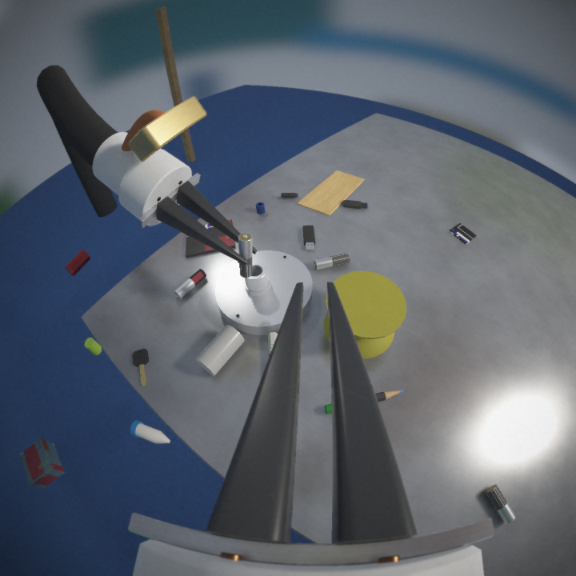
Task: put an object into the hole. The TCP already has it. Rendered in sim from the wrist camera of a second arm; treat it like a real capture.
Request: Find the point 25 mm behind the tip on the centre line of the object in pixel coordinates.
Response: [245, 256]

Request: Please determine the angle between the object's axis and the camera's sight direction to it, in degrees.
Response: 48

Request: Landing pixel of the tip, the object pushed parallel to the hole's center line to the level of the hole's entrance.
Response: [247, 280]

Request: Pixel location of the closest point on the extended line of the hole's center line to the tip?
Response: [253, 263]

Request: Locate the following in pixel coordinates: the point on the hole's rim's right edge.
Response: [261, 269]

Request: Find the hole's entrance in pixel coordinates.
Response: [254, 270]

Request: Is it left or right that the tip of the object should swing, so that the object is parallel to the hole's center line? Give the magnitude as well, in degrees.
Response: 8° right

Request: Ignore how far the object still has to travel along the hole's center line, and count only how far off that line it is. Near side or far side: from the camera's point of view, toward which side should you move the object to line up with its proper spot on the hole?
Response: Far side

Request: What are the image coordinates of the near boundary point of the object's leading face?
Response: [246, 278]
